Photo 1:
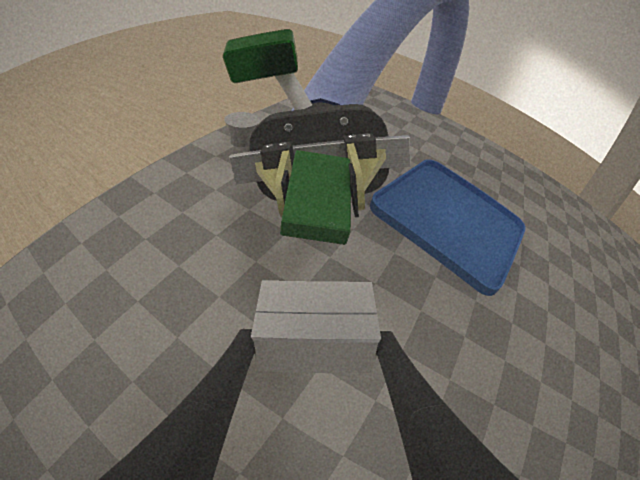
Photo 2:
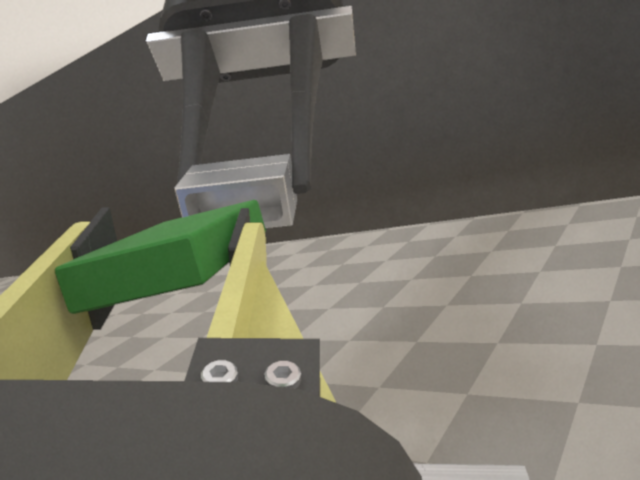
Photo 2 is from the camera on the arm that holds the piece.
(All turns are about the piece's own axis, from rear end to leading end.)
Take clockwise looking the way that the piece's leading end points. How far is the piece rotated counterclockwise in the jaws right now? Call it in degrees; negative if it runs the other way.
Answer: 14.6
